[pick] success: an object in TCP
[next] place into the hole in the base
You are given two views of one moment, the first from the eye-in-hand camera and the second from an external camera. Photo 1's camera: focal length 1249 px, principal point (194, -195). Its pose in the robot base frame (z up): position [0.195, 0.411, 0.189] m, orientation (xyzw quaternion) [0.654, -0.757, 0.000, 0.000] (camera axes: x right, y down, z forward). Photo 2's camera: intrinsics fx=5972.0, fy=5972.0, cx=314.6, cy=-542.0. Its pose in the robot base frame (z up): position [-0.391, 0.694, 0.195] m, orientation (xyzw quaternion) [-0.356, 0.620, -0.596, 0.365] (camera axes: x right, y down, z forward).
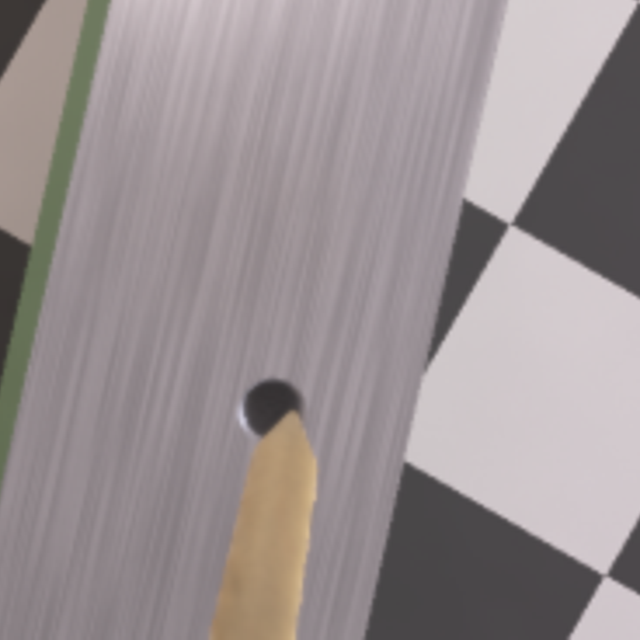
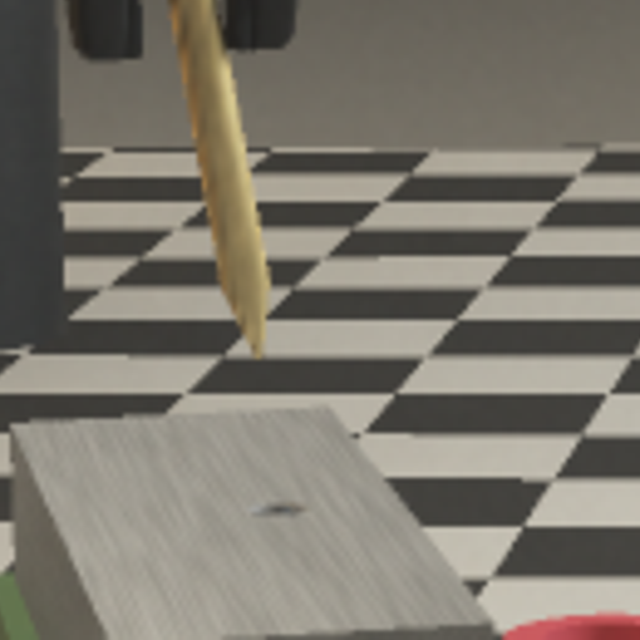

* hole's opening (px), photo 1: (272, 412)
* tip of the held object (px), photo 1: (293, 415)
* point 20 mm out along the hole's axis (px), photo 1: (289, 541)
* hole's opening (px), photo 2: (278, 508)
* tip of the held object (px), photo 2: (259, 357)
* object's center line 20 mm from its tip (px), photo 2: (224, 168)
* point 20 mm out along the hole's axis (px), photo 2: (272, 311)
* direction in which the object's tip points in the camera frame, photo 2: [0.18, 0.98, 0.11]
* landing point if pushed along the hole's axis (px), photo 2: (263, 496)
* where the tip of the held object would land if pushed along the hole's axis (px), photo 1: (281, 339)

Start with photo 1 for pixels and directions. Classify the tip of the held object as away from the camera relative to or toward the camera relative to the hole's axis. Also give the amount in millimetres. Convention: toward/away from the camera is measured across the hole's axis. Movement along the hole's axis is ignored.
6 mm toward

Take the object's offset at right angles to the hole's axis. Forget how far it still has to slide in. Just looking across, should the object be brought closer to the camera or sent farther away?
farther away

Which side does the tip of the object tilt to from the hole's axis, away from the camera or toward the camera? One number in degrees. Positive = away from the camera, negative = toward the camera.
0

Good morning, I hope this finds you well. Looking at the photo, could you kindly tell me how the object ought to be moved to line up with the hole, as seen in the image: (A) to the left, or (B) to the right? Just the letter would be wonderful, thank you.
A

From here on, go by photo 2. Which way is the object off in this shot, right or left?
It's off to the left.

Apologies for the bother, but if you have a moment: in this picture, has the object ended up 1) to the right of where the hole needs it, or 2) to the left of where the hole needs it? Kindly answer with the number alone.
2
